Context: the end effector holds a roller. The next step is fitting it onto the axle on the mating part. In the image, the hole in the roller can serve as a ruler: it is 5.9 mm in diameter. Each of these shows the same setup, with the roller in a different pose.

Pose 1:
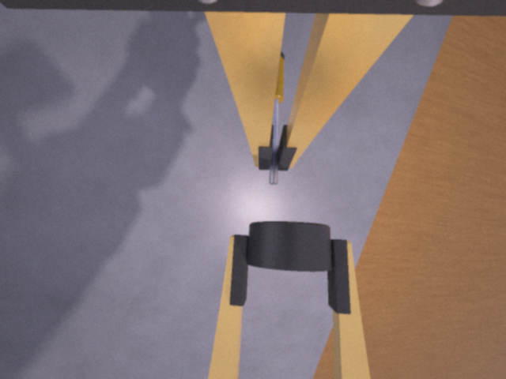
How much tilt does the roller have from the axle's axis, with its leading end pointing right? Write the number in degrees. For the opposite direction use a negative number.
0
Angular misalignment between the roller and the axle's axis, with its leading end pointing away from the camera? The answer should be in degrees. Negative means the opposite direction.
0

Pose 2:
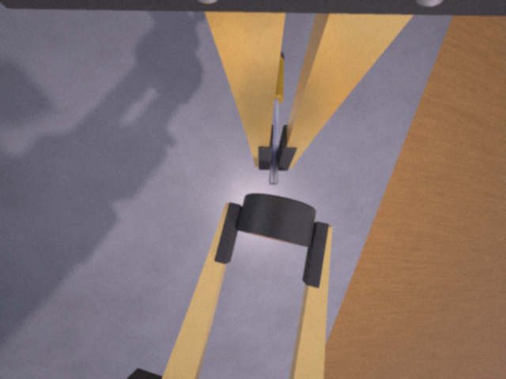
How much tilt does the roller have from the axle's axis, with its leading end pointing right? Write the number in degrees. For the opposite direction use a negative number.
10

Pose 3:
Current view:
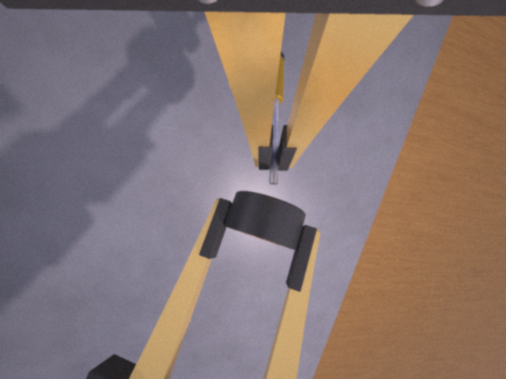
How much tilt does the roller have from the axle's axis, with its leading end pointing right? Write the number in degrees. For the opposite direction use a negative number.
16

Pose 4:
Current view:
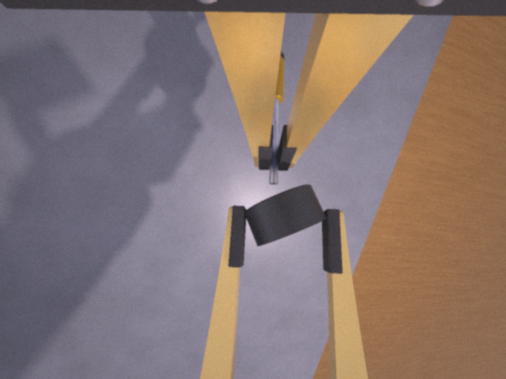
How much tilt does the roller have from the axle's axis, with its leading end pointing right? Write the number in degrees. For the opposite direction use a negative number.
-24
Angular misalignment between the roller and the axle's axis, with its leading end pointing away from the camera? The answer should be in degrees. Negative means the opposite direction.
-4

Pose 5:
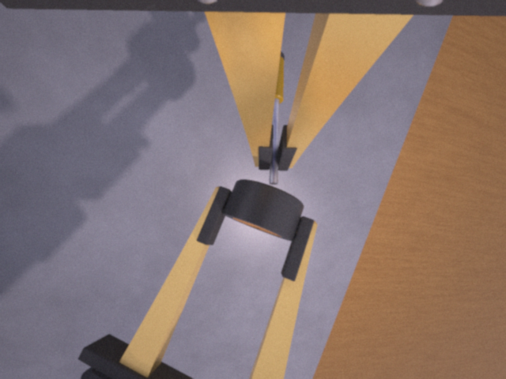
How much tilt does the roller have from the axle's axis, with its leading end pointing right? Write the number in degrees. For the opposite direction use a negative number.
18

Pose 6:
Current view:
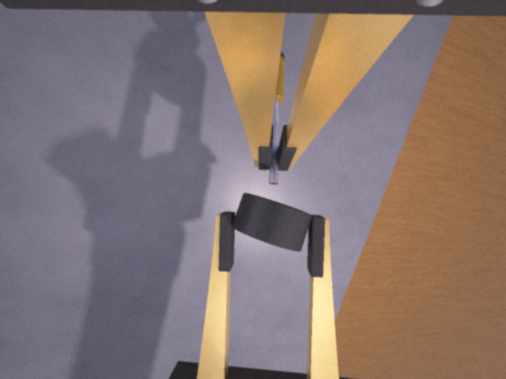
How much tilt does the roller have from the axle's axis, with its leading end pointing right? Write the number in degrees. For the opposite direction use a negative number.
17
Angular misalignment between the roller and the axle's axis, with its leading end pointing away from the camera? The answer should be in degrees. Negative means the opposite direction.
-7

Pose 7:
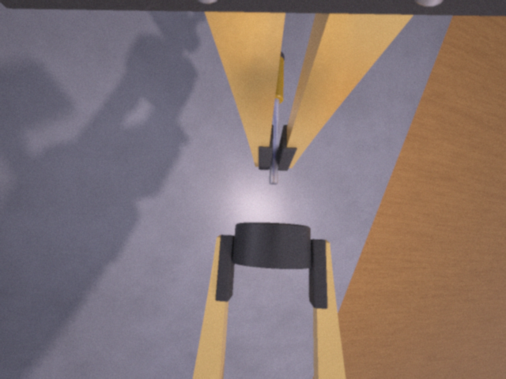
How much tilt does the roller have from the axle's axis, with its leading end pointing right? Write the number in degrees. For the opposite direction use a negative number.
0
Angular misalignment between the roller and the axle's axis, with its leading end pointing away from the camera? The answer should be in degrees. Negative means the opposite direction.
0
